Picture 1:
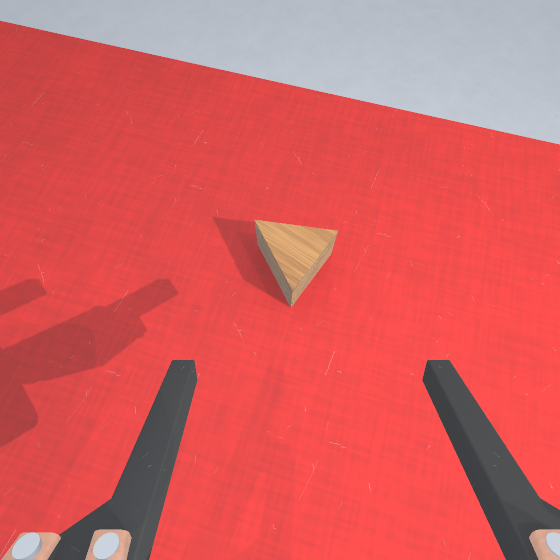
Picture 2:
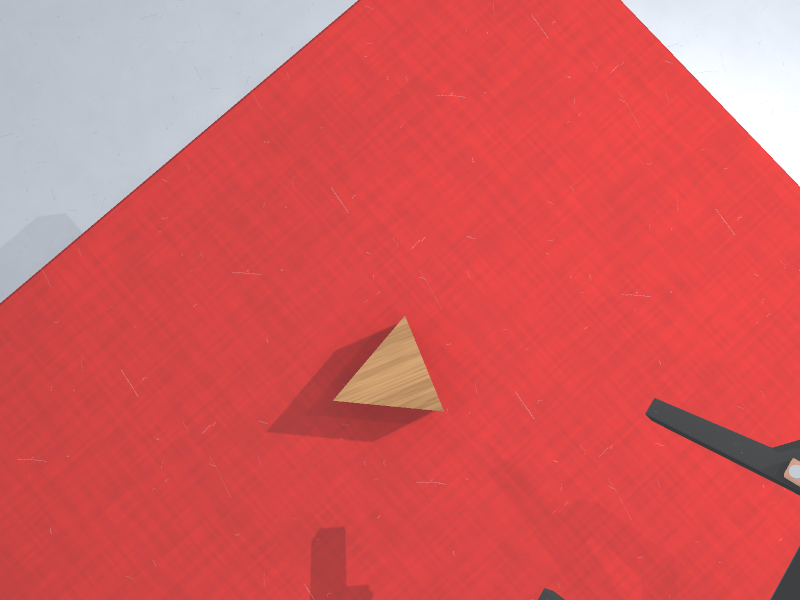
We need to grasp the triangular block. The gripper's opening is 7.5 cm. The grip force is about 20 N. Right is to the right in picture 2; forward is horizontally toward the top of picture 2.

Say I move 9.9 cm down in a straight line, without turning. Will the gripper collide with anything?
No
